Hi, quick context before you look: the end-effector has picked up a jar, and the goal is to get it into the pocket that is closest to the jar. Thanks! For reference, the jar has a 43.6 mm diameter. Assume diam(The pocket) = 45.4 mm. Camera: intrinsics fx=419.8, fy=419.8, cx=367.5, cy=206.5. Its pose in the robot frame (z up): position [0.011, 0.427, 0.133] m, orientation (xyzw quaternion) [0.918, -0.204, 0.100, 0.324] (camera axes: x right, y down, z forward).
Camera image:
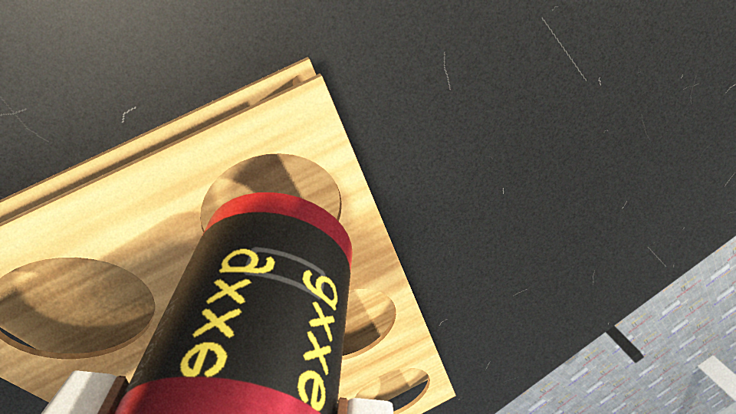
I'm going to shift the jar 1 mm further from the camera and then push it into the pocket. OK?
No. That move goes the wrong way. Tilt the jar's rear end 21° to the right and 4° nearer to the camera, pivoting on its leading end. Move the jar 1 mm nearer to the camera. Then slide it straight in.
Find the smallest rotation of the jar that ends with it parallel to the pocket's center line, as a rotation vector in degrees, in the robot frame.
[2, 21, 0]
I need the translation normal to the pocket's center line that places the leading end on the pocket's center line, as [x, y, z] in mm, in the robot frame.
[0.5, 1.3, 0.0]
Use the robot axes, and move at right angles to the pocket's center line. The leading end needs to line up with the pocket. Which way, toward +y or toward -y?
+y
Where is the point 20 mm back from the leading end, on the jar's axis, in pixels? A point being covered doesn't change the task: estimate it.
(266, 297)
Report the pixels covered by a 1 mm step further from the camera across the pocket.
2.5
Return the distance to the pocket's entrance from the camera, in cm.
14.1 cm
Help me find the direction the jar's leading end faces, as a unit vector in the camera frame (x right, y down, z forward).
[0.05, -0.65, 0.76]
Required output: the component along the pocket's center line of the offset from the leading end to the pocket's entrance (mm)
13
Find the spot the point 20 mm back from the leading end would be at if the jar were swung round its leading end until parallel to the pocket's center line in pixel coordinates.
(293, 290)
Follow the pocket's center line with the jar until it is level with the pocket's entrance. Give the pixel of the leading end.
(275, 218)
